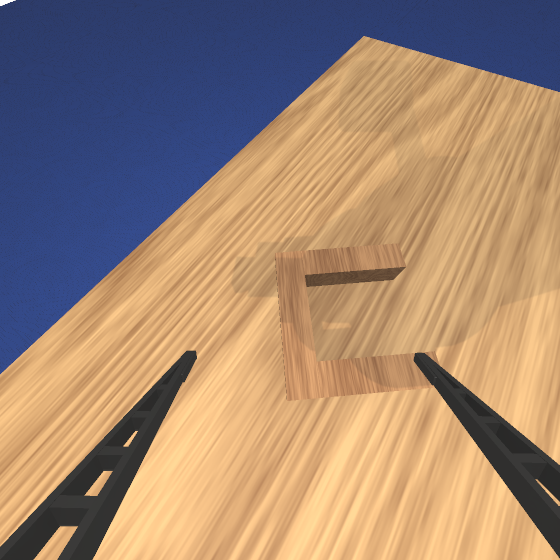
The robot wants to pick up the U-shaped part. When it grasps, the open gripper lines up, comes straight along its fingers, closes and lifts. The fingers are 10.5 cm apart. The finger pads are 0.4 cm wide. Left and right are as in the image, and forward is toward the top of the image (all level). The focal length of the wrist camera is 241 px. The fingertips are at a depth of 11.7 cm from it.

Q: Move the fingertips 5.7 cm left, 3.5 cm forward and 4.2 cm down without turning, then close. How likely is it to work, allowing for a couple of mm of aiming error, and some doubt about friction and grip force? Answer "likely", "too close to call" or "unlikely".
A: unlikely

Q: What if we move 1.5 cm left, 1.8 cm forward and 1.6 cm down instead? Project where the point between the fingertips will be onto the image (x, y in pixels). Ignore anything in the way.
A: (275, 326)

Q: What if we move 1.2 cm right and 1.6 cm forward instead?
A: (327, 321)

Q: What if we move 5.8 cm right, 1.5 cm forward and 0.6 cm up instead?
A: (424, 320)

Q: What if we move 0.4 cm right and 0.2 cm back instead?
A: (312, 360)

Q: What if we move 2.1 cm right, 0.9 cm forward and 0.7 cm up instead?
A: (349, 334)

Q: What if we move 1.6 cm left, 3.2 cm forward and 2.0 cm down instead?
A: (274, 305)

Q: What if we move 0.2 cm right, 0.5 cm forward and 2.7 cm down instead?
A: (304, 352)

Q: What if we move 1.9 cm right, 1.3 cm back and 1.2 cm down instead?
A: (341, 385)
